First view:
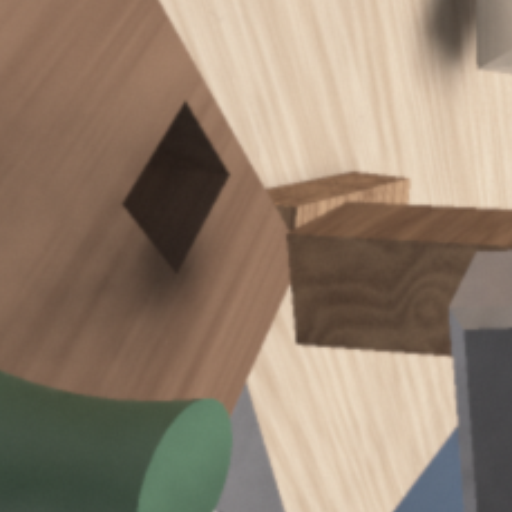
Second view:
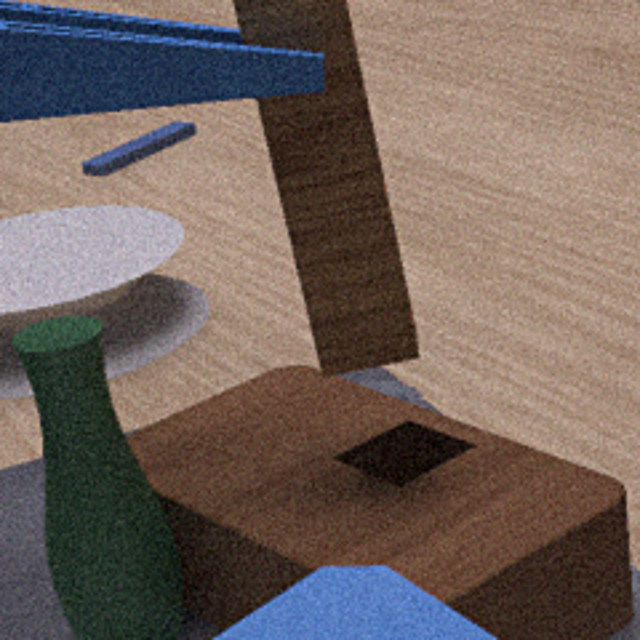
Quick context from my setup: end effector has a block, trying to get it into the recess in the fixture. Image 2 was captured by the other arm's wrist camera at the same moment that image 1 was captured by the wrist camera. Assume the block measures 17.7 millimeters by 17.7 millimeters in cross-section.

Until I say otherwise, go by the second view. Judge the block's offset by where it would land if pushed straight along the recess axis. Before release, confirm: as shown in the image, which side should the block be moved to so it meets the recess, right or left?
Right
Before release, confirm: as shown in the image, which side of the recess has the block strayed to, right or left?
Left
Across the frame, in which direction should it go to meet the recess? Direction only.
right
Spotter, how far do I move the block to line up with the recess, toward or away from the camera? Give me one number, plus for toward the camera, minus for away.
-9.4 mm
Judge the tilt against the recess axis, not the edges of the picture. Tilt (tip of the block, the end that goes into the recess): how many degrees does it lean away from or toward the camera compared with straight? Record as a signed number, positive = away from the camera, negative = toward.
-6°
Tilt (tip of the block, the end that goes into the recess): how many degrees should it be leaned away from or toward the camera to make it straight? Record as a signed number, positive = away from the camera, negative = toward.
6°
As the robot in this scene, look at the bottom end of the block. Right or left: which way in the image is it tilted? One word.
right
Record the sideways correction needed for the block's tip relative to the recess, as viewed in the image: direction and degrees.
Left, 4°
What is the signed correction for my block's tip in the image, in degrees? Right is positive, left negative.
-4°
